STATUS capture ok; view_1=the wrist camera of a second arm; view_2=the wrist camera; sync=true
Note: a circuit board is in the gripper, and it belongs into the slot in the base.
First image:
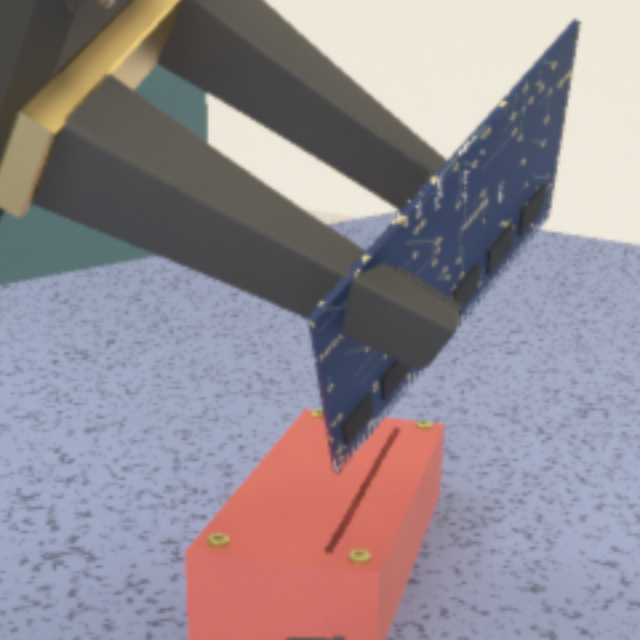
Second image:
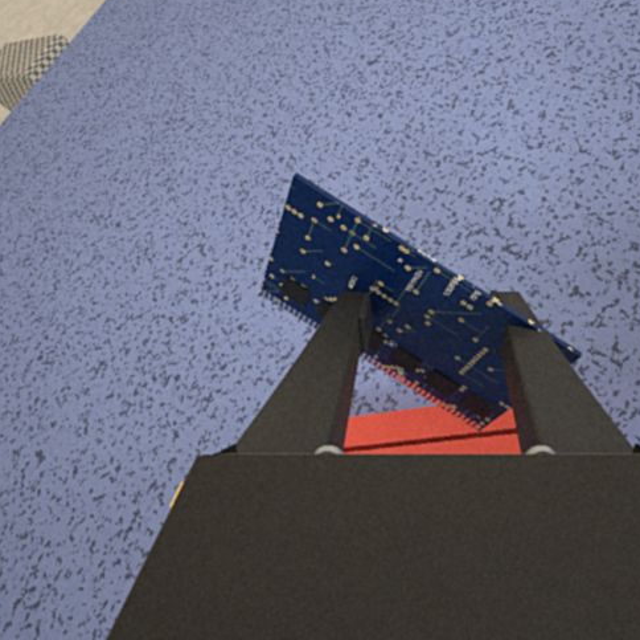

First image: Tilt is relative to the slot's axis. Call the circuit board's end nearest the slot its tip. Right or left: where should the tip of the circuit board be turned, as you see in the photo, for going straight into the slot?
left

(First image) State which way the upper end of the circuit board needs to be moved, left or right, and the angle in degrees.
Right, 2 degrees

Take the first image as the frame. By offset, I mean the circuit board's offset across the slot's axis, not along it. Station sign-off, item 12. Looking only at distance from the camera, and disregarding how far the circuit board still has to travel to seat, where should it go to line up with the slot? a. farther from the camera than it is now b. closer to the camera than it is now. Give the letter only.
a

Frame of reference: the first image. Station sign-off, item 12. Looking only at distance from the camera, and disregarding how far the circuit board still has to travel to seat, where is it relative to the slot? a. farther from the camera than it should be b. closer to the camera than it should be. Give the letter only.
b

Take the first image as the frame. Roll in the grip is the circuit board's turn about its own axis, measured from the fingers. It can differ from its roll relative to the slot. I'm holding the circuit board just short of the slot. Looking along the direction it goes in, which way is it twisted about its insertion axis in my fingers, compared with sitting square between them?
Clockwise

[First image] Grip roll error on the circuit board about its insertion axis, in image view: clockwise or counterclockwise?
clockwise

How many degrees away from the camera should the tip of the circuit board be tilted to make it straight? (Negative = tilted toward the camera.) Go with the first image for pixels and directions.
-43°

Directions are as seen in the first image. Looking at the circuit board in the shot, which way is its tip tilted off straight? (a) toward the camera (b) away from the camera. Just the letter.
b

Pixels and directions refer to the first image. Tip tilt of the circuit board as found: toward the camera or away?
As found, the tip is tilted 43° away from the camera.

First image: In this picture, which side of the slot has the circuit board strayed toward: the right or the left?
It has strayed toward the right.

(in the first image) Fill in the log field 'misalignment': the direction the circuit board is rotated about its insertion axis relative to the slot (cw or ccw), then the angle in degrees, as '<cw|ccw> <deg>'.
cw 25
